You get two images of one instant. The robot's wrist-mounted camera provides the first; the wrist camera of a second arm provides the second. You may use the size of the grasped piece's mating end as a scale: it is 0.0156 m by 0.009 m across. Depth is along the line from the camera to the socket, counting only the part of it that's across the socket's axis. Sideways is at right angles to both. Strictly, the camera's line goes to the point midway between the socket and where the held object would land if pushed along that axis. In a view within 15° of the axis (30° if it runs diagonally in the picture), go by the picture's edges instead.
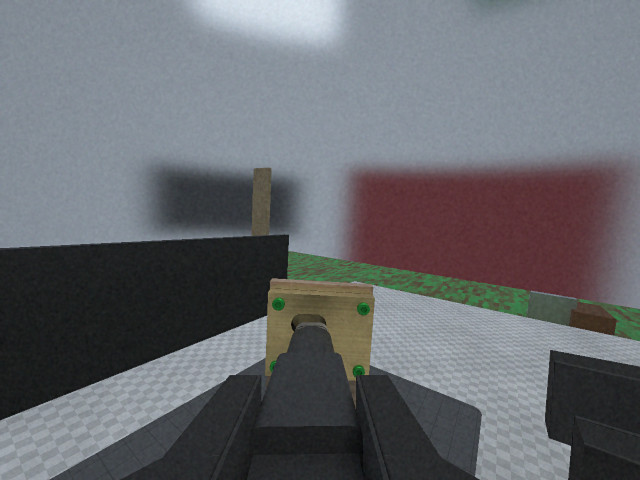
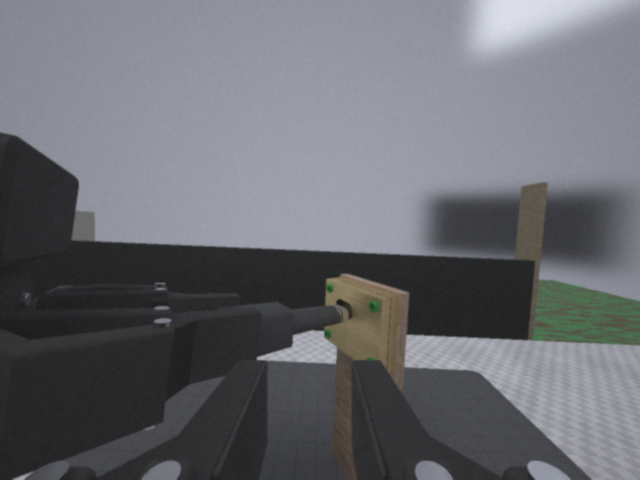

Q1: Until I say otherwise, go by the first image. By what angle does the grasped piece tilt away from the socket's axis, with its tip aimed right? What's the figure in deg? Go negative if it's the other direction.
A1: -1
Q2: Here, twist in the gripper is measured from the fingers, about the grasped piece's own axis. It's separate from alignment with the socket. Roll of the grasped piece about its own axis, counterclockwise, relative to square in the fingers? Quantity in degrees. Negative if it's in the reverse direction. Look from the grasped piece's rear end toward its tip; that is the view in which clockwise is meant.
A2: 0
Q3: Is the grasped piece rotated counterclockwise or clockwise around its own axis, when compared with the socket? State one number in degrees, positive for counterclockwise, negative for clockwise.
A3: +3
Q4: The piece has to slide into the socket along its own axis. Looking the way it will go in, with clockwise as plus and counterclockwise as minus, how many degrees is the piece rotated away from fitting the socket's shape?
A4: -3°
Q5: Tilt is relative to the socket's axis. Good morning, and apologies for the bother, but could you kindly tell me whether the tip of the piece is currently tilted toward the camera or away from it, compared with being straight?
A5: Away
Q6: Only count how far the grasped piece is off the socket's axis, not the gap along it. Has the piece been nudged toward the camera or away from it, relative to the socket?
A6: Away from it
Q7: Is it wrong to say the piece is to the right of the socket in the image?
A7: No
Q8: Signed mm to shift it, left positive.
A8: 1.7 mm
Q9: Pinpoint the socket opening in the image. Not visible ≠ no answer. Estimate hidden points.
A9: (308, 324)
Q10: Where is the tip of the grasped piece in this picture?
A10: (311, 330)
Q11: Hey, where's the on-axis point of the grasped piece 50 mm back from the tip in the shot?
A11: (309, 398)
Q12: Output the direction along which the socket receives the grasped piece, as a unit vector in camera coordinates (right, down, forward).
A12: [0.01, -0.10, 0.99]
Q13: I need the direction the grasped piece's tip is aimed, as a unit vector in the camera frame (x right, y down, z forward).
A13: [-0.02, -0.07, 1.00]
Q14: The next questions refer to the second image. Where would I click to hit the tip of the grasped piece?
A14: (340, 312)
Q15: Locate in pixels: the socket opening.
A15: (343, 309)
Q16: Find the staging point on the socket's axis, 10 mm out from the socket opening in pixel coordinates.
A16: (331, 311)
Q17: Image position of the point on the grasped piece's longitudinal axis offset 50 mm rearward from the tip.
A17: (268, 326)
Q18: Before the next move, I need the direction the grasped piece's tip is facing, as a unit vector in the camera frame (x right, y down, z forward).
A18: [0.82, 0.04, 0.57]
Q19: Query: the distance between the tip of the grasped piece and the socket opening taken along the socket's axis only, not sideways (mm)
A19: 3.6 mm
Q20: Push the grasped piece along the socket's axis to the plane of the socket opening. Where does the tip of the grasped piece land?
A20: (345, 312)
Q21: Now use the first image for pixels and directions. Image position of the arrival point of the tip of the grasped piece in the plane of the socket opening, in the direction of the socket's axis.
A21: (311, 327)
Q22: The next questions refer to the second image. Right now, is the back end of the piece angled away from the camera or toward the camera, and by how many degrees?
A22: Toward the camera, 2 degrees
